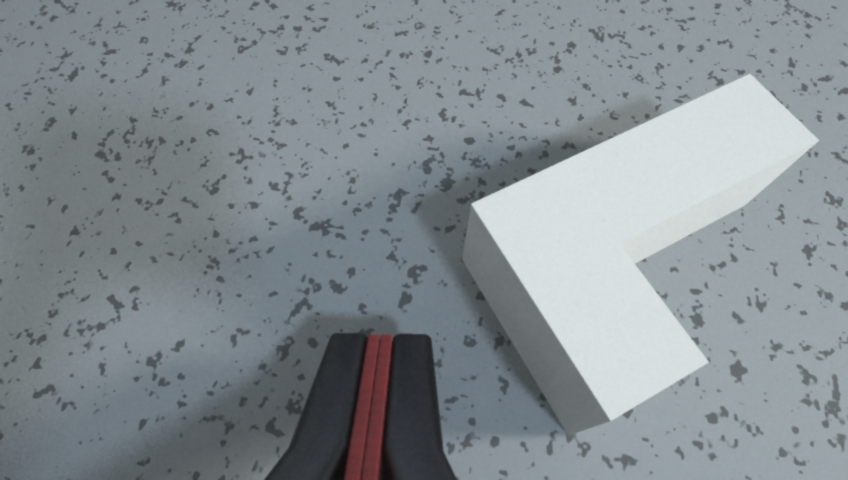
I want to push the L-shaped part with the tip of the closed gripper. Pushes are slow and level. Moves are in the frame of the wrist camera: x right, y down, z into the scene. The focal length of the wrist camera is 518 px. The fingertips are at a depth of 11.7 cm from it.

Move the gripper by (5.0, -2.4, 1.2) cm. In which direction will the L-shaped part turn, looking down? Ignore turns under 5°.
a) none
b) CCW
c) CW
a
